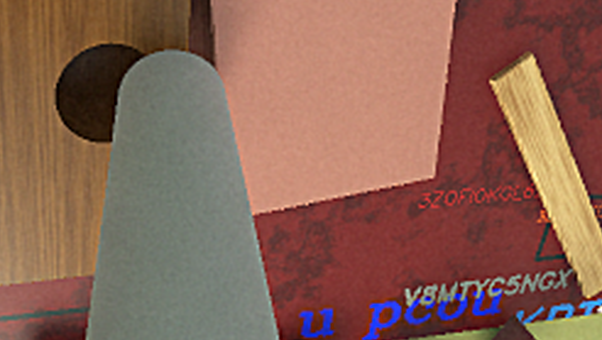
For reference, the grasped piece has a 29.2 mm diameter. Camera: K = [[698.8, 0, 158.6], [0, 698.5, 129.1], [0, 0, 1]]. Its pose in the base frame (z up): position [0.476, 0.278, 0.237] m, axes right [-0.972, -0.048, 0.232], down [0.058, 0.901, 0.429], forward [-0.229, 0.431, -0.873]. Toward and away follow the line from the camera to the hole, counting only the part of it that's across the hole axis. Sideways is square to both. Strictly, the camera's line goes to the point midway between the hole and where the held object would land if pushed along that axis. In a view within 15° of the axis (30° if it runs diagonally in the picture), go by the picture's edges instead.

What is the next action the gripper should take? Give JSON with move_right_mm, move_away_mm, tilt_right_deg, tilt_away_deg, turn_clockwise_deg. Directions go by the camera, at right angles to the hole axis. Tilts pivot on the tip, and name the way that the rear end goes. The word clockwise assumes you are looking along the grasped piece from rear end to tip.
{"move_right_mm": -14.6, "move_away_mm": -8.0, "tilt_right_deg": 12, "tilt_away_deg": 6, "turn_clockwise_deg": 0}
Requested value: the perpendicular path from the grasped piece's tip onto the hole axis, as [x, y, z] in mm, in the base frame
[16.6, -0.3, 0.0]
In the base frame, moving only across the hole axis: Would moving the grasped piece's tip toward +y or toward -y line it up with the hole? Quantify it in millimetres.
-y, 0.3 mm
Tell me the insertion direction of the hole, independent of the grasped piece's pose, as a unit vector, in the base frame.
[0.00, 0.00, -1.00]
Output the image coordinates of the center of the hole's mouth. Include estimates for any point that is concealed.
[109, 94]
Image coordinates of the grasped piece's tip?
[171, 98]
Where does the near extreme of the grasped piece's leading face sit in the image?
[152, 58]
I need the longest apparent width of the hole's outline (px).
108 px
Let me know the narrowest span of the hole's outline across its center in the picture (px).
98 px
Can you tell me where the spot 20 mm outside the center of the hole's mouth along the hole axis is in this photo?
[123, 126]
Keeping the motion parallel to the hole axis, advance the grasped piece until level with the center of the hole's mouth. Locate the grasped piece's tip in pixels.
[168, 93]
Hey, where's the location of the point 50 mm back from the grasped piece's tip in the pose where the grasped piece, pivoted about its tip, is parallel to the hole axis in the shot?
[230, 191]
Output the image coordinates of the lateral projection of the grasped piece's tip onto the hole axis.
[111, 100]
